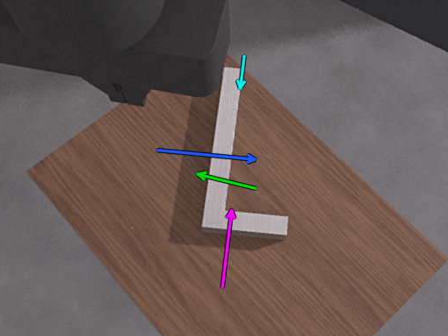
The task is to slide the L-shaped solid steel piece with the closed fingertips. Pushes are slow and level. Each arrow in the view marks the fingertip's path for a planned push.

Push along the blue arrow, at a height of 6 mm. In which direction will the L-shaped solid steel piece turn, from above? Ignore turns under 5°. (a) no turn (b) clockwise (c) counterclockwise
b
